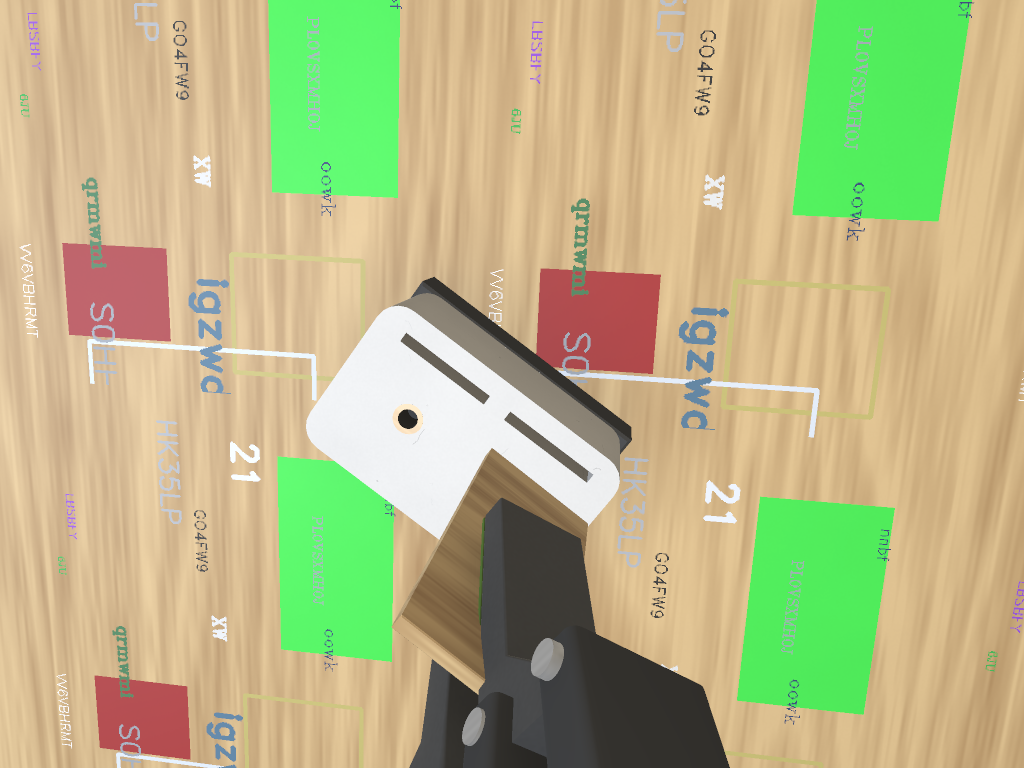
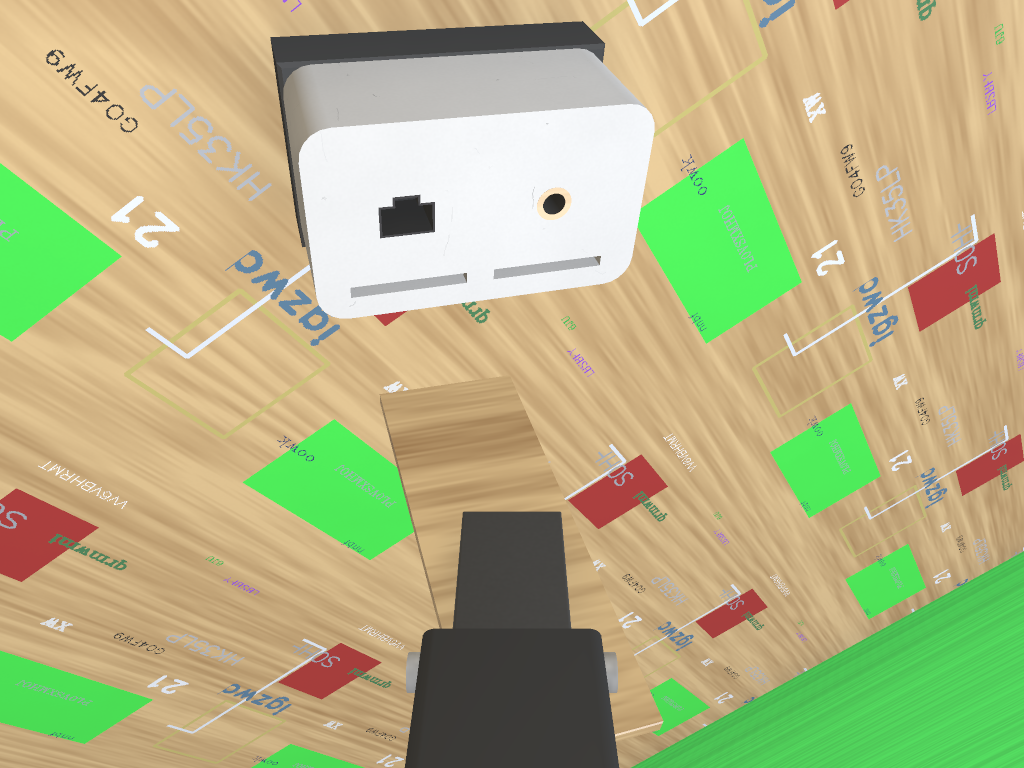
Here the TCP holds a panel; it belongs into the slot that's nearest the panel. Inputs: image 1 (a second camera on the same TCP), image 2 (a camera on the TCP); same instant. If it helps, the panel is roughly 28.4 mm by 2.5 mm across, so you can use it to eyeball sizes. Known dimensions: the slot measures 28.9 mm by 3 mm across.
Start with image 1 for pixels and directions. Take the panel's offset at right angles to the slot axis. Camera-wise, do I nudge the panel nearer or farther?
farther
